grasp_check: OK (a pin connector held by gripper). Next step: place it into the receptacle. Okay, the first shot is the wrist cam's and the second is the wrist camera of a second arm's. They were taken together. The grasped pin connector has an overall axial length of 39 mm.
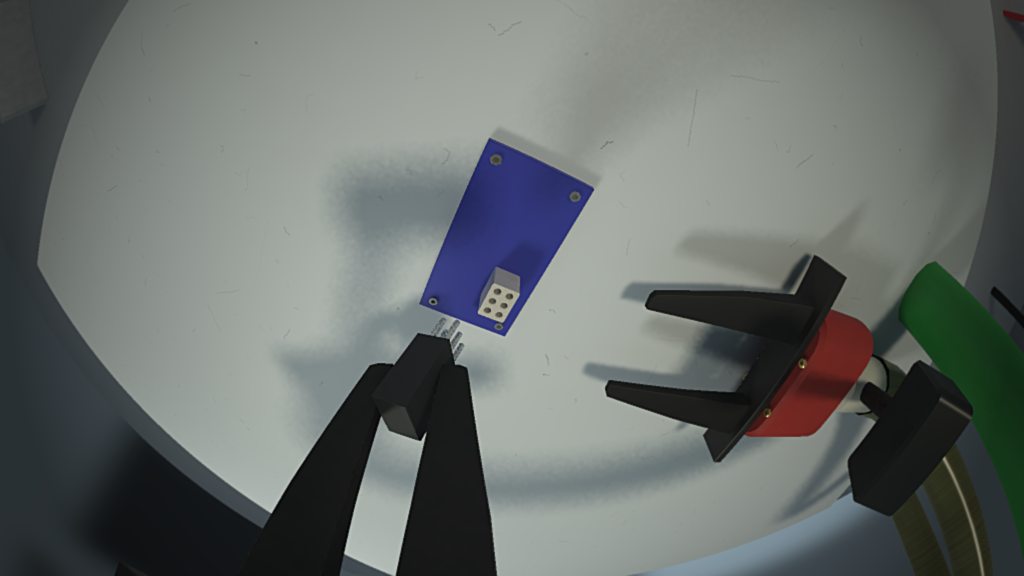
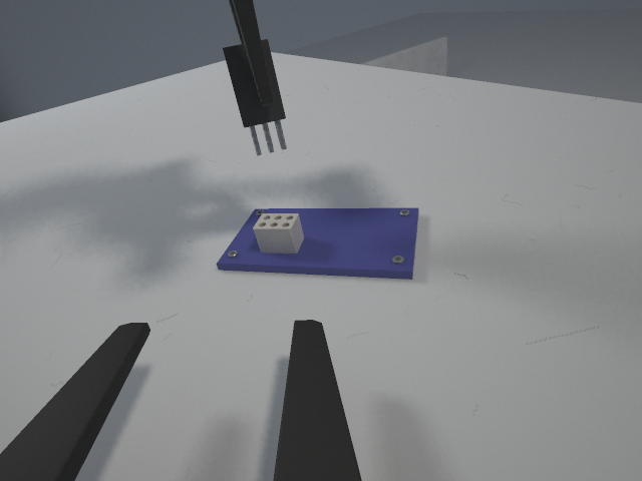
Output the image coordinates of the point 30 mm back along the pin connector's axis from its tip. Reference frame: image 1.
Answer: (410,397)
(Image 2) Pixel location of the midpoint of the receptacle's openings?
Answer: (276,220)
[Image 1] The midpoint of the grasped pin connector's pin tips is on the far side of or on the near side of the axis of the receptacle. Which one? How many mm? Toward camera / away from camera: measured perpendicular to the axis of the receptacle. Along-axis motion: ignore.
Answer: near side, 2.2 mm
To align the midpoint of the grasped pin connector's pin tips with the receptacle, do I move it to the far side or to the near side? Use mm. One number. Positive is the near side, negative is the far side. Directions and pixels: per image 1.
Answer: -2.2
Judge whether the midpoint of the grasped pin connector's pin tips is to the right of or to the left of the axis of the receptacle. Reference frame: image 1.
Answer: left
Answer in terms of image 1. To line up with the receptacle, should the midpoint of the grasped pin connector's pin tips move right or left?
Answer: right
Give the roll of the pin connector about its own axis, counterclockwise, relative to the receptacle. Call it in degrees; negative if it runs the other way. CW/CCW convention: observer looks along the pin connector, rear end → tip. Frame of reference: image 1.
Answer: 28.5
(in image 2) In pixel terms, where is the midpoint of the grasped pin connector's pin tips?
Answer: (271,151)
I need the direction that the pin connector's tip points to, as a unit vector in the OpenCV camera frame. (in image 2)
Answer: [0.20, 0.92, 0.34]
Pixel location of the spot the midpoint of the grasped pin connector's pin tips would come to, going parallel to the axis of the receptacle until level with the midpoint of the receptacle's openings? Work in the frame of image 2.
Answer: (284,201)
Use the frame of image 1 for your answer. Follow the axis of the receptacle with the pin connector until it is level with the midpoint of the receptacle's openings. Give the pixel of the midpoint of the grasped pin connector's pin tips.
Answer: (462,293)
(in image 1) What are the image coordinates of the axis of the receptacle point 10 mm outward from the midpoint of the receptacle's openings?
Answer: (496,319)
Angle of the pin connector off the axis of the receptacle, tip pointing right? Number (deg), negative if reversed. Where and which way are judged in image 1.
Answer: 15.3
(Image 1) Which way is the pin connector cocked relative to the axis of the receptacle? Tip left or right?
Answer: right
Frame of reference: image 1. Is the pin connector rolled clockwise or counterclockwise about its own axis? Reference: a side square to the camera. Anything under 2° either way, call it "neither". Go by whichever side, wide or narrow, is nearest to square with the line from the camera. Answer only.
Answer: counterclockwise
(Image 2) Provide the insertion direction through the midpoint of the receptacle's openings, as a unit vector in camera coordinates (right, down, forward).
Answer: [0.16, 0.80, 0.58]
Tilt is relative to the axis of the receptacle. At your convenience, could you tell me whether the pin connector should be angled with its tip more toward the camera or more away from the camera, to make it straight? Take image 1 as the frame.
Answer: Away
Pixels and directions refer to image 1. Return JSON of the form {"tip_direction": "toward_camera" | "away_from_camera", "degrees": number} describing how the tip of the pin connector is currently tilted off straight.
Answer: {"tip_direction": "toward_camera", "degrees": 3.0}
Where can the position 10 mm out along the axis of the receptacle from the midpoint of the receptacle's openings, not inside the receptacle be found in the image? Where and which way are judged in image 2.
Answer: (270,199)
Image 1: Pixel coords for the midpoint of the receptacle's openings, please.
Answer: (498,303)
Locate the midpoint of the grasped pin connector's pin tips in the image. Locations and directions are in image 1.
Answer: (452,332)
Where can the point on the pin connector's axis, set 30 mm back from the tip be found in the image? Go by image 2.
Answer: (251,71)
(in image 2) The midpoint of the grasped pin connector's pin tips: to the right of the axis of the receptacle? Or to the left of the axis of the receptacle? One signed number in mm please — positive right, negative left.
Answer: 5.4
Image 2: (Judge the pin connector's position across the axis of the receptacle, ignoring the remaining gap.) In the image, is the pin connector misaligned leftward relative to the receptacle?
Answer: No
